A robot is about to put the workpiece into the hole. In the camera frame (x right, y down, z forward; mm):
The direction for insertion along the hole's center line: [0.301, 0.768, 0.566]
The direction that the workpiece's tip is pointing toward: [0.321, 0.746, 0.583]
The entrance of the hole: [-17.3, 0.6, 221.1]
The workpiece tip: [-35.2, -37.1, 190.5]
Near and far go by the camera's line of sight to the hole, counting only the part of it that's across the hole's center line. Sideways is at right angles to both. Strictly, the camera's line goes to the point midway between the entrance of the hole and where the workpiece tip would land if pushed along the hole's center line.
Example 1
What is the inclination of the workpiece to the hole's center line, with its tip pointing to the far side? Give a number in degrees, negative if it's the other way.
1
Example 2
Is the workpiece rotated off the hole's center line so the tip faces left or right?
Right
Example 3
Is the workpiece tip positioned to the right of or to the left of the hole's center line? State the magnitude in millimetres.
Left, 3.0 mm
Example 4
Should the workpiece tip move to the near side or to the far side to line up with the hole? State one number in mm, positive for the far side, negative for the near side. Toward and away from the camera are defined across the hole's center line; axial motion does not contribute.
1.5
